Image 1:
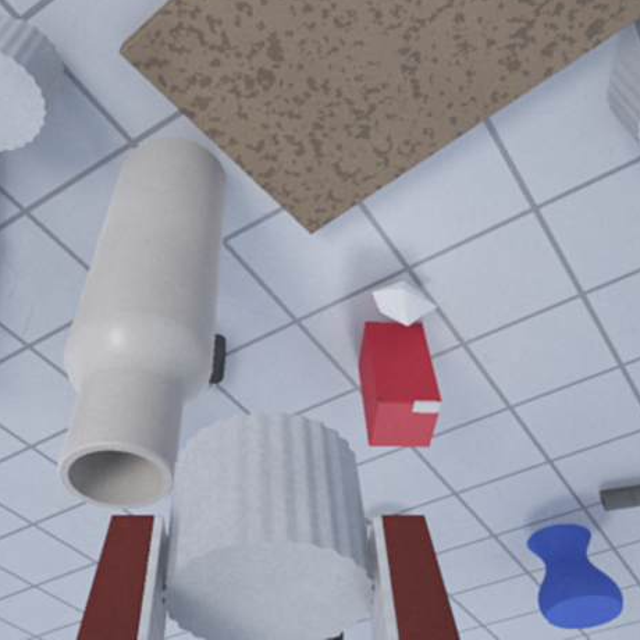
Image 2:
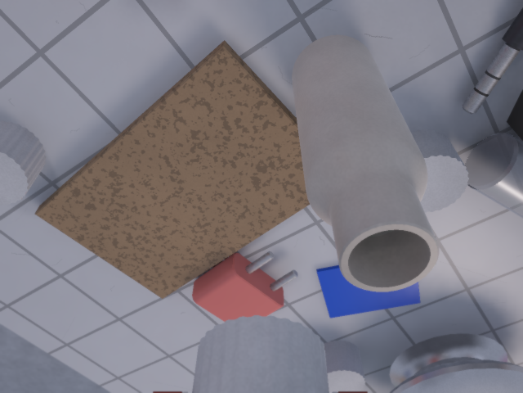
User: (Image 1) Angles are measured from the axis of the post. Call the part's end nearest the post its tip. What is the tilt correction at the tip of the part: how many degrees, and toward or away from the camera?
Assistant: 3° toward the camera
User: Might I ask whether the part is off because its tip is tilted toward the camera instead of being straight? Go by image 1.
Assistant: No
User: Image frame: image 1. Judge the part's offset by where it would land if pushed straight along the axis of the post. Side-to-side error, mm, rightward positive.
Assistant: 26.8 mm
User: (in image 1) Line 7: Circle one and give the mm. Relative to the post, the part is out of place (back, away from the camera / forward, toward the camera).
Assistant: Forward, toward the camera, 23.7 mm
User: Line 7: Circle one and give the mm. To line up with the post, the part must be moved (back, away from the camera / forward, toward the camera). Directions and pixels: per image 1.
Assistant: Back, away from the camera, 23.7 mm
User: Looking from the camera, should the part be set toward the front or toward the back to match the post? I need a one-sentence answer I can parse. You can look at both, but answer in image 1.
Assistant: It should be set toward the back.
